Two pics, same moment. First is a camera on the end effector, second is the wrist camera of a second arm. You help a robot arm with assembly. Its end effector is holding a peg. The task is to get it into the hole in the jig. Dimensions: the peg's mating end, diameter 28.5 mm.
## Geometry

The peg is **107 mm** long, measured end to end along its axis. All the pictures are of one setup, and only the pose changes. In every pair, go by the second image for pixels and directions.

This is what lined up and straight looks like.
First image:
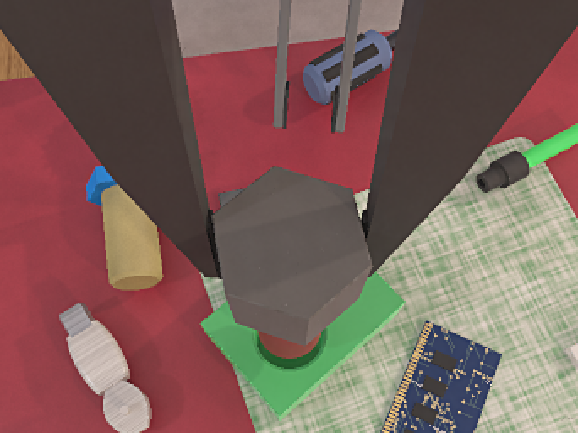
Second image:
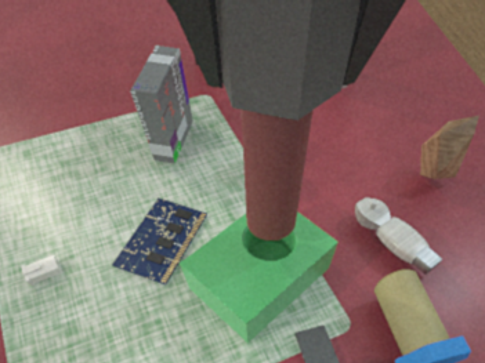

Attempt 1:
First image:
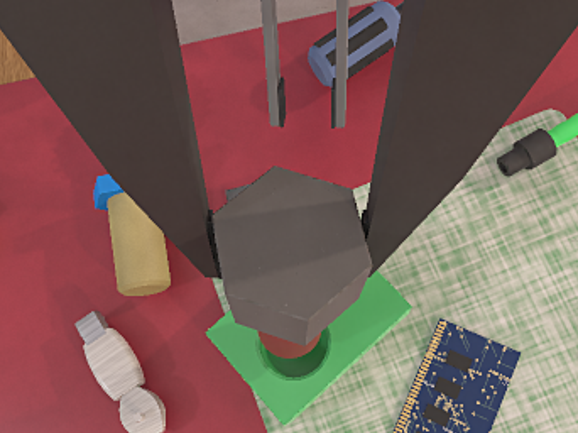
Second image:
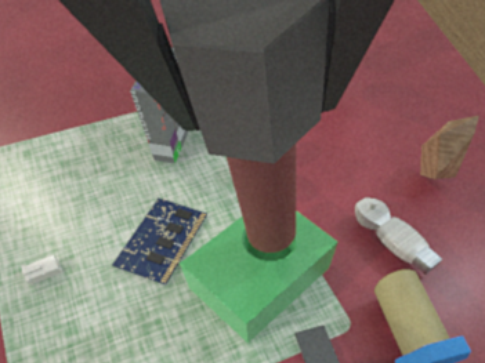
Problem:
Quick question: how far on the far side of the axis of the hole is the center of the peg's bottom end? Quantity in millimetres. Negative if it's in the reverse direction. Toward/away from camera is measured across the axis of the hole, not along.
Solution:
-5.9
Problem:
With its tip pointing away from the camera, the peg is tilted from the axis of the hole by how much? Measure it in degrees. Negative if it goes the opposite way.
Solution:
8
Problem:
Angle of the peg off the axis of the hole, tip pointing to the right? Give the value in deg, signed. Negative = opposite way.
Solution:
6
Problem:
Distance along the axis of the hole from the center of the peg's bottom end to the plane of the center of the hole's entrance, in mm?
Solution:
14.0 mm

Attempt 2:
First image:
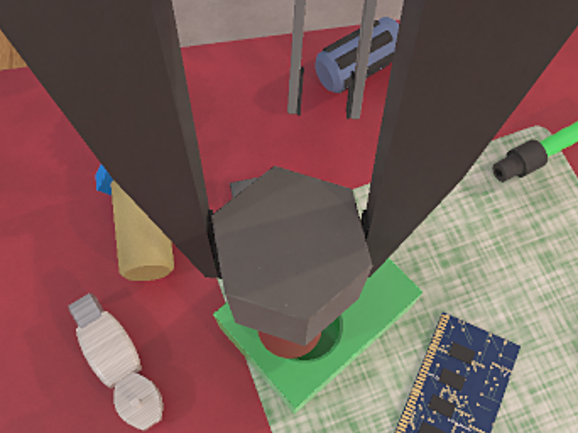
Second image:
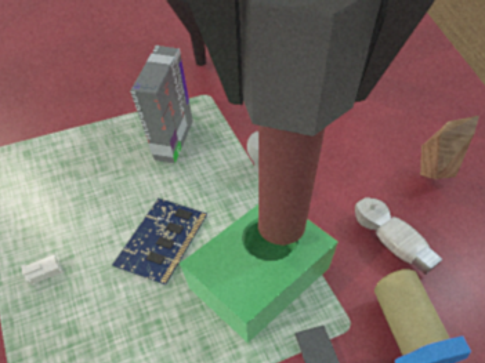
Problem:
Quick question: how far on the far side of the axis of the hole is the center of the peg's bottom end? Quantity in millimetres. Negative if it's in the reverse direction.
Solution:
3.6
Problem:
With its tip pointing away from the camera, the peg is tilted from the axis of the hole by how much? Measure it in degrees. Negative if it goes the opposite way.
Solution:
0
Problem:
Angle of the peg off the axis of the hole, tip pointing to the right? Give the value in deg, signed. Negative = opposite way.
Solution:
0
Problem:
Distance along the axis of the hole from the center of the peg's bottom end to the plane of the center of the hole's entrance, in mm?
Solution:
7.8 mm

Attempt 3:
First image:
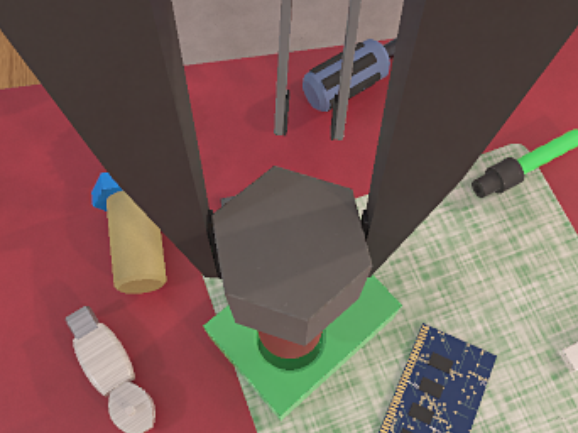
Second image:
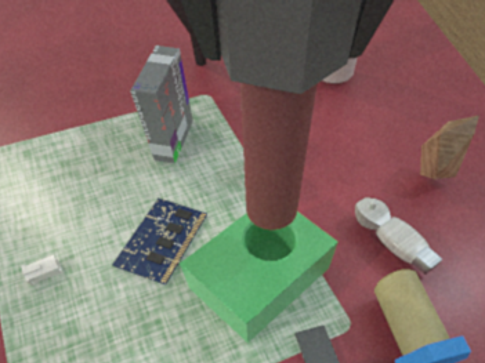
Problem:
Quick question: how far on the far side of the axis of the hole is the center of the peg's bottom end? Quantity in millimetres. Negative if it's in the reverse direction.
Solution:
0.6
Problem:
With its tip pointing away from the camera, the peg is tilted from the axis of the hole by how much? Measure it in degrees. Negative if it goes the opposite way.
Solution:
0
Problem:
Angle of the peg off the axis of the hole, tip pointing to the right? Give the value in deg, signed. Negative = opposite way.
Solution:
0
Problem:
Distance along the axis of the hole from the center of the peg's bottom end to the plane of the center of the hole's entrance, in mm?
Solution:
23.6 mm

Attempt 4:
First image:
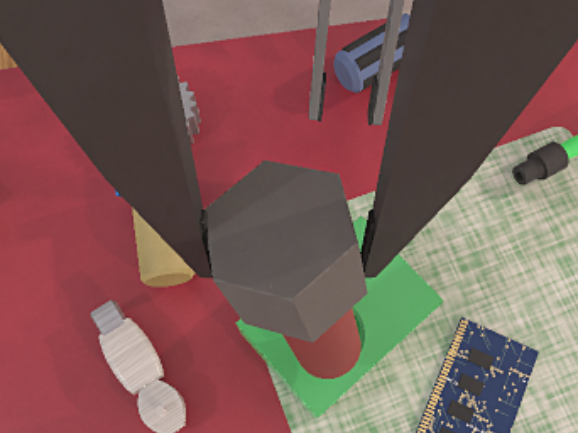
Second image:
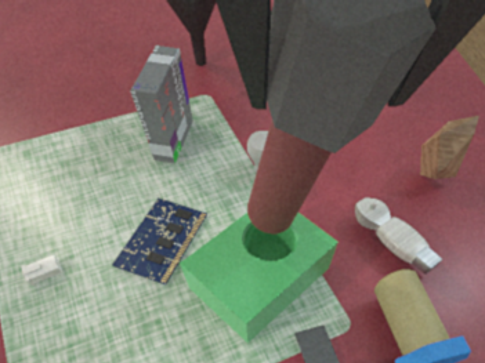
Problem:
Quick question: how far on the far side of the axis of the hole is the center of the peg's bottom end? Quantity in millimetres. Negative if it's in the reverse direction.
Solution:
8.0
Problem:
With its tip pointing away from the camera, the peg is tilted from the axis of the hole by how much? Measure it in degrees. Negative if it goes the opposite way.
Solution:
9
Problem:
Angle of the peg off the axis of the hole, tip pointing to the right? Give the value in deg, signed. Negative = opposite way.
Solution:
-12
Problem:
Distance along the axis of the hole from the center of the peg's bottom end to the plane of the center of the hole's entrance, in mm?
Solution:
13.8 mm
